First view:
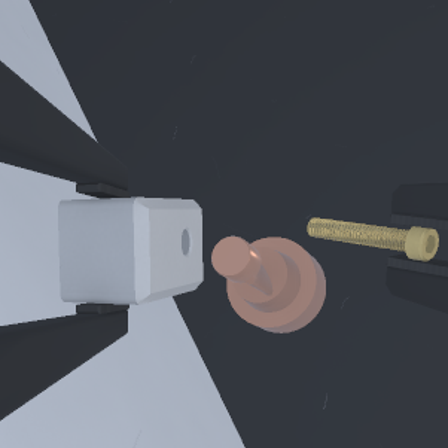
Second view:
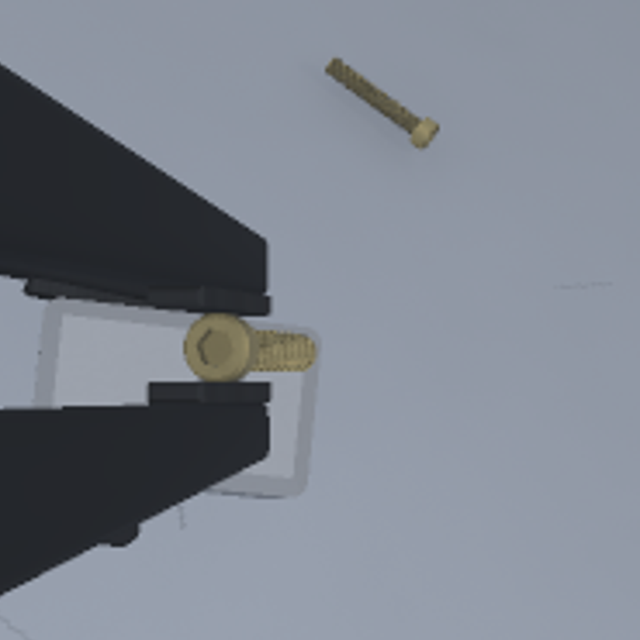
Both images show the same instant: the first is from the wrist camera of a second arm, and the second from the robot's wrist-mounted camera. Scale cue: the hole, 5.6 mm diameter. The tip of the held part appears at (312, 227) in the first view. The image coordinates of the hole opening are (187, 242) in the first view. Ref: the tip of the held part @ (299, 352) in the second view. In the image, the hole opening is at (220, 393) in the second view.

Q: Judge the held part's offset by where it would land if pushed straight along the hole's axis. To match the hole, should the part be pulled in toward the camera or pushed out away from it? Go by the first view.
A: Pulled in
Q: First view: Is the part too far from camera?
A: Yes
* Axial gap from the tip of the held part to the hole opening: 25.6 mm
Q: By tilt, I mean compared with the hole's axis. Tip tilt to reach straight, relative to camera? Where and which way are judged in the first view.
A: 25.8° toward the camera.
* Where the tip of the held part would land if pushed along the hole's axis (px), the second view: (263, 374)
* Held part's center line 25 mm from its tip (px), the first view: (427, 243)
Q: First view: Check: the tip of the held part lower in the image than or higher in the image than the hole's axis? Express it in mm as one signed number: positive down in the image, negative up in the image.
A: -2.9
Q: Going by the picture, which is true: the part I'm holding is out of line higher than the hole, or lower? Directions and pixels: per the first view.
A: higher
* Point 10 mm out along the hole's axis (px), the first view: (232, 242)
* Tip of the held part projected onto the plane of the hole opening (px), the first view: (194, 228)
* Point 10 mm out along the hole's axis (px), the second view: (231, 386)
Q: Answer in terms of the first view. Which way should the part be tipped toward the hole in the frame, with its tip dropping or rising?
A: dropping
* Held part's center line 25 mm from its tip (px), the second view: (216, 348)
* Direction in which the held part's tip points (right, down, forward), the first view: [-0.61, -0.16, 0.78]
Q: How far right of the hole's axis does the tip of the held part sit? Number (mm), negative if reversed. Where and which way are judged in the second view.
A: +5.0
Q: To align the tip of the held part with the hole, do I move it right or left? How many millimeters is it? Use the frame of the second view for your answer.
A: Left, 5.0 mm
